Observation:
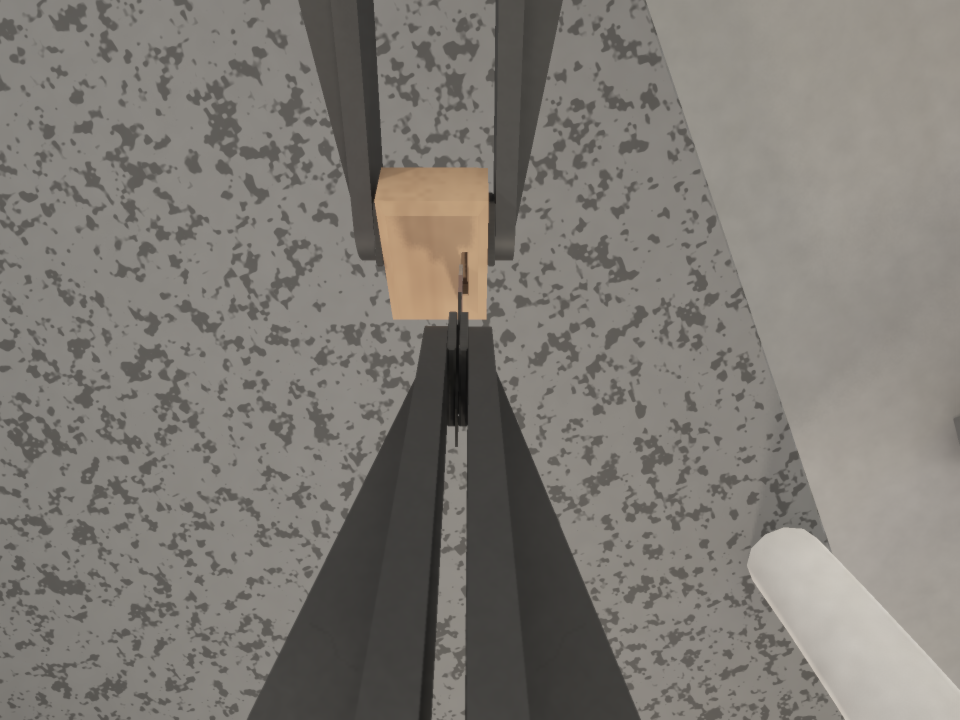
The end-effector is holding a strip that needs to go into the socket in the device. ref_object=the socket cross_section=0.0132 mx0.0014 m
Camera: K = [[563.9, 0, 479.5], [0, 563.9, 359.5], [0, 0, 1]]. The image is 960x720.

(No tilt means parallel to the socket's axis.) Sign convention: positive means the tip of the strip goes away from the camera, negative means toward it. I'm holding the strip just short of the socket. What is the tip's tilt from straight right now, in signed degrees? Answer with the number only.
2
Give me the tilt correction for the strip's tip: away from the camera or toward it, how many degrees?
Toward the camera, 2°
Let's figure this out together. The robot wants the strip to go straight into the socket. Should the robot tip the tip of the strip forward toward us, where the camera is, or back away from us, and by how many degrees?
Forward toward us, 2 degrees.
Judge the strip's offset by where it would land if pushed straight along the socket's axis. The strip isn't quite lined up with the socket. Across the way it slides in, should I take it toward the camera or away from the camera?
toward
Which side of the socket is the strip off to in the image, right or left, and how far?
Left, 1 mm
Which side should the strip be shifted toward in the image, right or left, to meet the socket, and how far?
Right, 1 mm
